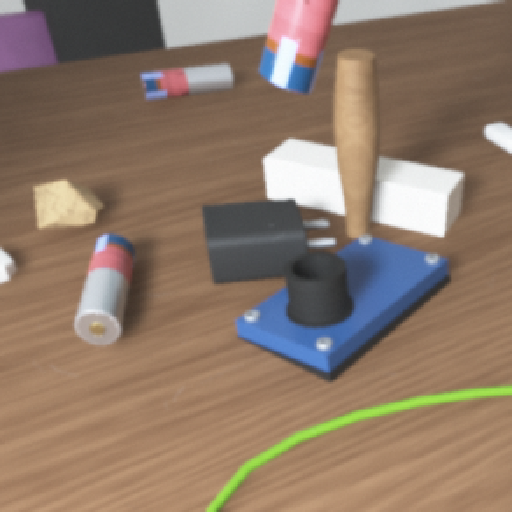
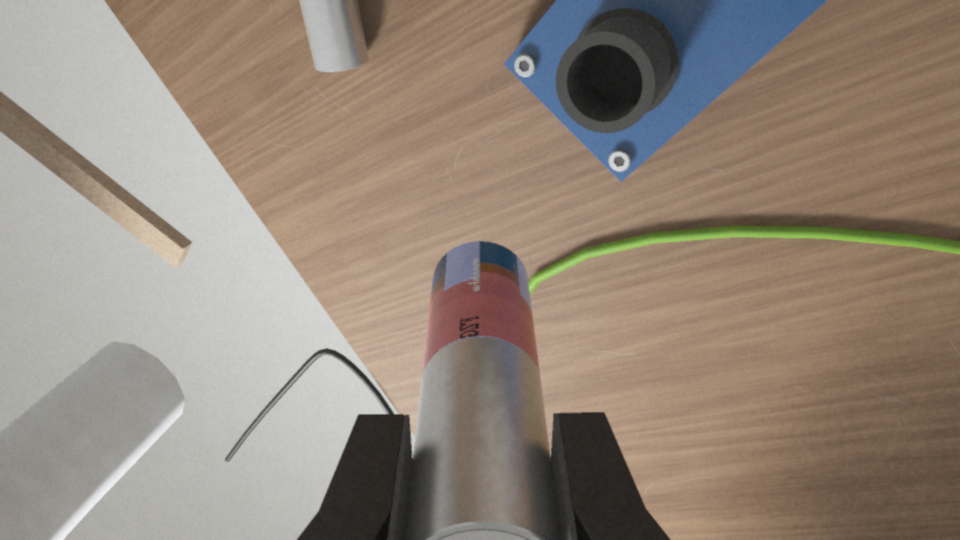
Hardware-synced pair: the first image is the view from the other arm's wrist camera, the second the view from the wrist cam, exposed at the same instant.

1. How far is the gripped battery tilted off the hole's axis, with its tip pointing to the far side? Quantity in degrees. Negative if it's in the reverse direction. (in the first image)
0

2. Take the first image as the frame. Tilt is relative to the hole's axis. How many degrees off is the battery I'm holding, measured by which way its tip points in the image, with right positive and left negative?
-25°

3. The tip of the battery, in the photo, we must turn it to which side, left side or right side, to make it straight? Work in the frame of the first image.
right

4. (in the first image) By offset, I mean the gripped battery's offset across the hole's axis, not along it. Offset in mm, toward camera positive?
16.7 mm

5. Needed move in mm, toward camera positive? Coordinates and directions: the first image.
-16.7 mm

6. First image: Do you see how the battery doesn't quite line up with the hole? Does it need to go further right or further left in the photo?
It needs to go further right.

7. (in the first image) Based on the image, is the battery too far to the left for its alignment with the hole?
Yes

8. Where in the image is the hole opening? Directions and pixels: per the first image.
[314, 266]

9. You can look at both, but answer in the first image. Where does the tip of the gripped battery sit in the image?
[285, 82]

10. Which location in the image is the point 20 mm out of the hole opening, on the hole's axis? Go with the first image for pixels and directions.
[309, 223]

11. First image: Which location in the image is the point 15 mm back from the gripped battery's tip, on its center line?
[298, 35]

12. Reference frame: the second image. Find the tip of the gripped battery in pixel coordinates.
[480, 282]

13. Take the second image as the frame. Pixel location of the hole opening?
[603, 84]

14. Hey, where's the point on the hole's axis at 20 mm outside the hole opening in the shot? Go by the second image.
[581, 106]

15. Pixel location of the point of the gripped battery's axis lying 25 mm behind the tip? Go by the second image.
[480, 362]

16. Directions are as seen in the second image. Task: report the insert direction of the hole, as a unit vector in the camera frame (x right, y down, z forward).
[0.41, -0.48, 0.78]

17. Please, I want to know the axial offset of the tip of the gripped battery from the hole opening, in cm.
7.85

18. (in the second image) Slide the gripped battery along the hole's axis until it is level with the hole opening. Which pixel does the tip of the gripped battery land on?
[596, 144]

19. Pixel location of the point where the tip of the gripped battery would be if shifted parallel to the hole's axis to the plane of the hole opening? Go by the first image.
[312, 286]

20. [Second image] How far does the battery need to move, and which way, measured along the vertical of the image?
16.9 mm toward the top
